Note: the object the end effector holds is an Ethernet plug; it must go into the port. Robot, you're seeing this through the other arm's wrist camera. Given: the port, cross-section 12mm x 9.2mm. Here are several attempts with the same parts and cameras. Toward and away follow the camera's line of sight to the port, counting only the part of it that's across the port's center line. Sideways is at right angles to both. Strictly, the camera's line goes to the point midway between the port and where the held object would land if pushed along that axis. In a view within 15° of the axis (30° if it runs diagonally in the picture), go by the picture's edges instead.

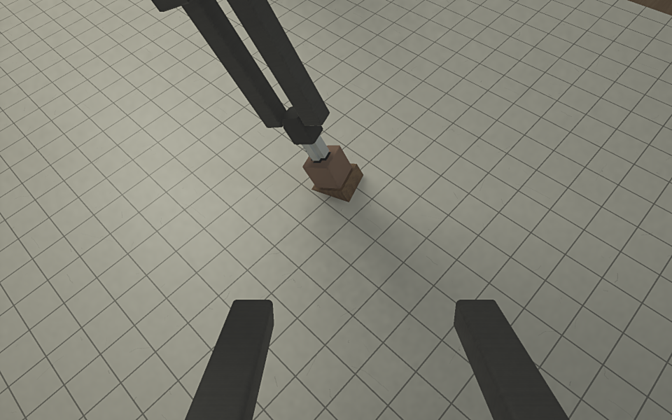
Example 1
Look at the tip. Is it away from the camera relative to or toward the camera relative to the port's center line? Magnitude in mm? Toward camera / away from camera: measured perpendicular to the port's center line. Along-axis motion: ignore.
0.0 mm

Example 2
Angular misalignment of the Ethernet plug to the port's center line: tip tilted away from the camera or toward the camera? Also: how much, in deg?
0 degrees

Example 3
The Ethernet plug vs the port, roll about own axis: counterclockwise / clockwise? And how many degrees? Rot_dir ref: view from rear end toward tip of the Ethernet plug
0 degrees

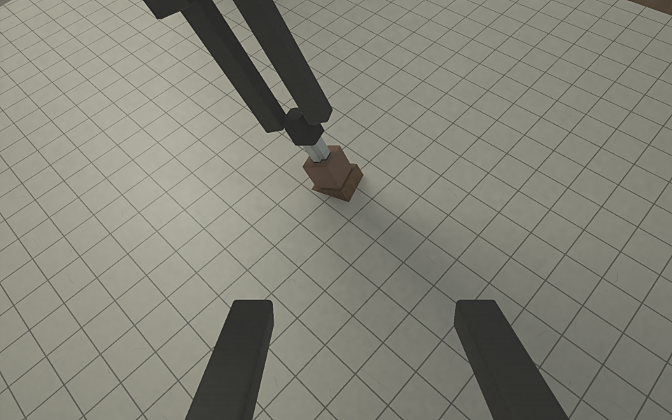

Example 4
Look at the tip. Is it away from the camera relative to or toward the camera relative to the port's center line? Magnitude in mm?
0.1 mm away

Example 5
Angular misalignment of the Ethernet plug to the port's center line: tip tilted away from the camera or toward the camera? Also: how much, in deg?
0 degrees

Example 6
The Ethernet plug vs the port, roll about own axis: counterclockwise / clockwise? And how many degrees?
0 degrees

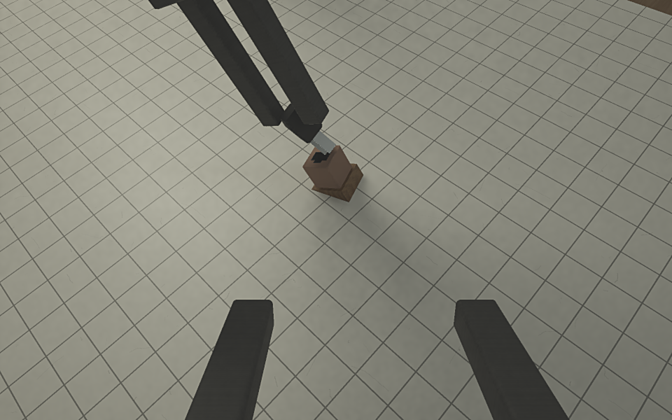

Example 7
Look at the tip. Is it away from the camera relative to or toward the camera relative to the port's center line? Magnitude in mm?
4.0 mm toward

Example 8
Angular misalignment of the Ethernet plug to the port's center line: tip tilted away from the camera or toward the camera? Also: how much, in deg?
7 degrees toward

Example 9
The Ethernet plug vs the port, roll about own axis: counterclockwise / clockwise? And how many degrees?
30 degrees clockwise
